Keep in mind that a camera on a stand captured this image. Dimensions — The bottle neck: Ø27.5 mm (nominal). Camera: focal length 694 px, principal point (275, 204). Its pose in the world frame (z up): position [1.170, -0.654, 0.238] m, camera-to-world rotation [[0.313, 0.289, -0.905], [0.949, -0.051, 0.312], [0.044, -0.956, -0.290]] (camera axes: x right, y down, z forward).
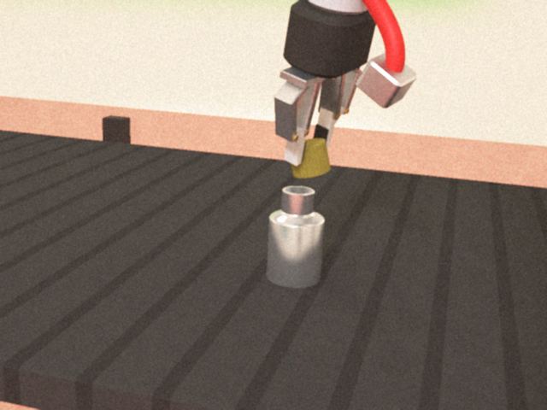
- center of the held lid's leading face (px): (311, 171)
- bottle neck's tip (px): (298, 190)
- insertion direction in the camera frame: [-0.04, 0.96, 0.29]
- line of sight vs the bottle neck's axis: 74.4°
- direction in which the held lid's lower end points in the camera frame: [0.20, 0.93, 0.32]
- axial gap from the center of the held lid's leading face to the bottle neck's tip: 15 mm
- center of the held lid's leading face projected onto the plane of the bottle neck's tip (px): (310, 188)
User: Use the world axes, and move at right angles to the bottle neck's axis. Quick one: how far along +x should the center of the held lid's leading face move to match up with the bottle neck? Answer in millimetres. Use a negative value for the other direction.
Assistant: 4
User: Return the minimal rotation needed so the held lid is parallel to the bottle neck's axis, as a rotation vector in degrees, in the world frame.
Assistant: [-14, 3, 0]
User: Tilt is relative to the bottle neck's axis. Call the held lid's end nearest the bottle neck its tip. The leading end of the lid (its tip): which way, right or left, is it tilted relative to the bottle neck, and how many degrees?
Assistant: Right, 13.8°
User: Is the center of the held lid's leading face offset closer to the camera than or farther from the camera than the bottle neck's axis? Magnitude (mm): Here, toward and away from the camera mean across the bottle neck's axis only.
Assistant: Hard to tell from this view: probably between 3 mm farther and 16 mm farther. I'd look again from closer, or from another side.
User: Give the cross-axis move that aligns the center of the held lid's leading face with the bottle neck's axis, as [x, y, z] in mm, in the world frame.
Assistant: [3.7, -12.7, 0.0]
